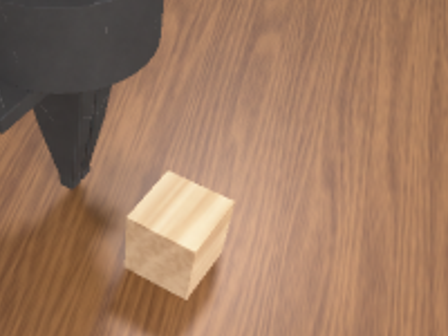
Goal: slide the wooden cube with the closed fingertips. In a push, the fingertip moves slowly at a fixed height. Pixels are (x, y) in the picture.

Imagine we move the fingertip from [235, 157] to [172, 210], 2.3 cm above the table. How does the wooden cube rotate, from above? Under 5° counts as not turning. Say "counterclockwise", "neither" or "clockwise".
counterclockwise
